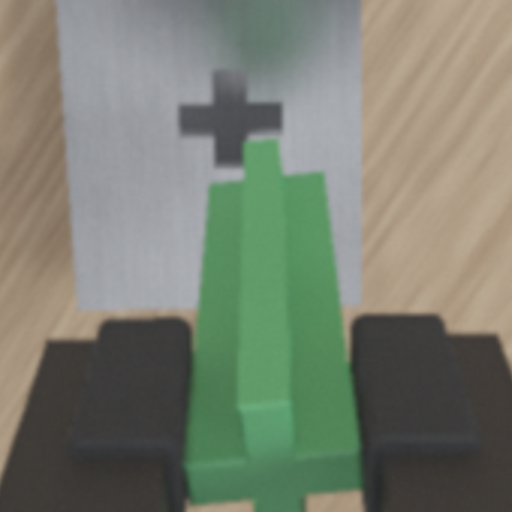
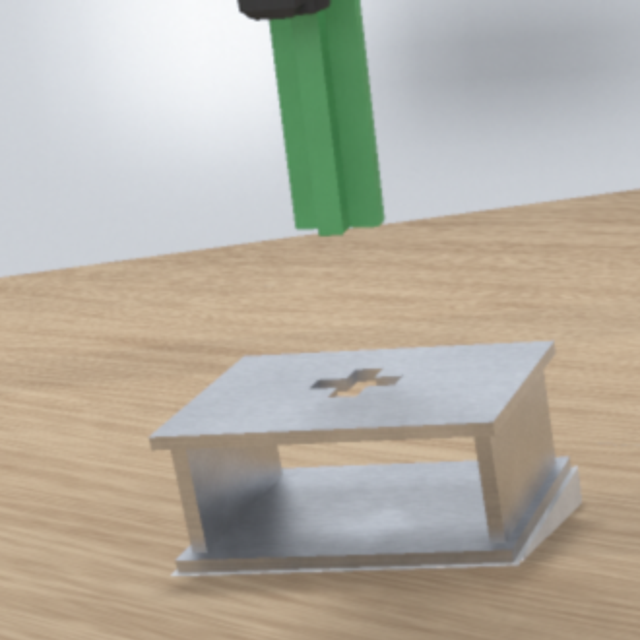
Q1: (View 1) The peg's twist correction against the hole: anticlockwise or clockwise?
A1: The twist correction is clockwise.
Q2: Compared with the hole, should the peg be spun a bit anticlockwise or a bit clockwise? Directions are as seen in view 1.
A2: clockwise
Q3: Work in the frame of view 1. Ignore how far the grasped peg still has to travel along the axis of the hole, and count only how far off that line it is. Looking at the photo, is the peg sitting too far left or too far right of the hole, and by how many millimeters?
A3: Too far right, 6.0 mm
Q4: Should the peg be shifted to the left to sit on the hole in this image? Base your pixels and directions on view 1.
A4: Yes
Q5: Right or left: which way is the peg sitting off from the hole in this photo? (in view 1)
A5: right
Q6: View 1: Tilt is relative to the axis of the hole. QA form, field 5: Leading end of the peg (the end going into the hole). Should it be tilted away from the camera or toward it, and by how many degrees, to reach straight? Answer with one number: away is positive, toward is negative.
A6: 3°
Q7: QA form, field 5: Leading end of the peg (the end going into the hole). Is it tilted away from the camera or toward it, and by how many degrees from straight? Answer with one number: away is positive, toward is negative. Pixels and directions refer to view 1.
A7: -3°
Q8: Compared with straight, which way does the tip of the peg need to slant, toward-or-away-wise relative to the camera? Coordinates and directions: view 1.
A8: Away from the camera
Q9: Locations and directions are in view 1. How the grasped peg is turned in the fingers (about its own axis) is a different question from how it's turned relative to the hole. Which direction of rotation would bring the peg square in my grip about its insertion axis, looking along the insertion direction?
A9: Clockwise
